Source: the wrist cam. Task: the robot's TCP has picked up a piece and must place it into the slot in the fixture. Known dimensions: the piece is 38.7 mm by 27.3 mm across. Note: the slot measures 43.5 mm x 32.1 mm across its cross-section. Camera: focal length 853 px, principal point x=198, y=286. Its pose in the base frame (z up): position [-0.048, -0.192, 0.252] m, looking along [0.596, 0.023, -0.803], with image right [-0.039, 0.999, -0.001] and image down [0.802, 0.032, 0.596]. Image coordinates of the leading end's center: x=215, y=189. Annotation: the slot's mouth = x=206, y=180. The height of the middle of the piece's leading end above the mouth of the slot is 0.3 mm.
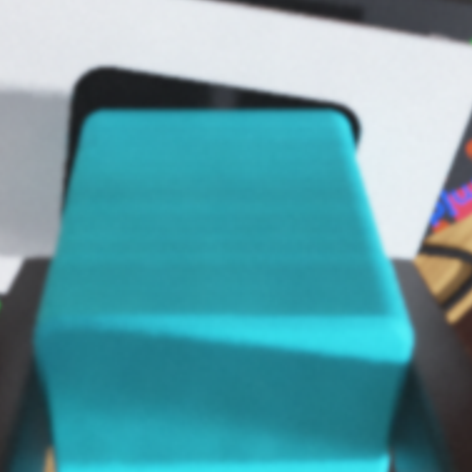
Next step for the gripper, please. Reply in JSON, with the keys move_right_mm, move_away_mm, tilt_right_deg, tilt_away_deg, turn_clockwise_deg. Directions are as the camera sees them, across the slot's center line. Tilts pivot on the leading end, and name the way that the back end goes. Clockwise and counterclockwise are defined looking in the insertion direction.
{"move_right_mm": -1.3, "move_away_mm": -1.6, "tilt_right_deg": 0, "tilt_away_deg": 0, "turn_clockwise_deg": 10}
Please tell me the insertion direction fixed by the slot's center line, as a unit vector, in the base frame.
[0.00, 0.00, -1.00]
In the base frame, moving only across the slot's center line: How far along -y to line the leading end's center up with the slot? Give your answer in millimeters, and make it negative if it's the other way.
+1.4
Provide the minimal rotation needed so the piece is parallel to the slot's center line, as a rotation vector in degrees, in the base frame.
[0, 0, 0]
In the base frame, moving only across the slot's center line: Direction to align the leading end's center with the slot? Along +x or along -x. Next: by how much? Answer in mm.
1.5 mm -x
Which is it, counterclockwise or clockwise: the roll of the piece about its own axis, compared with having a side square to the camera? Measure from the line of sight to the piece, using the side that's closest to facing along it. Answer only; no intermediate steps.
Clockwise
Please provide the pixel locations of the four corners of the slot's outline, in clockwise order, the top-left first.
x=73, y=58, x=372, y=106, x=317, y=281, x=57, y=245
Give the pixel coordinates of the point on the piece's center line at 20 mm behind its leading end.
x=217, y=265
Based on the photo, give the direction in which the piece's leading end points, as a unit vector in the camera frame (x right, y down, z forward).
[0.00, -0.60, 0.80]
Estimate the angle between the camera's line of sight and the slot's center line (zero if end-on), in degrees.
30
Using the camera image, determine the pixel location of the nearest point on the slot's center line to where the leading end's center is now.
x=206, y=180
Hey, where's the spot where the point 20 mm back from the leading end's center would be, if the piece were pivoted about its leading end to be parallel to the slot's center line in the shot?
x=217, y=264
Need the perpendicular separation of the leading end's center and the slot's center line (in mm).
2.1
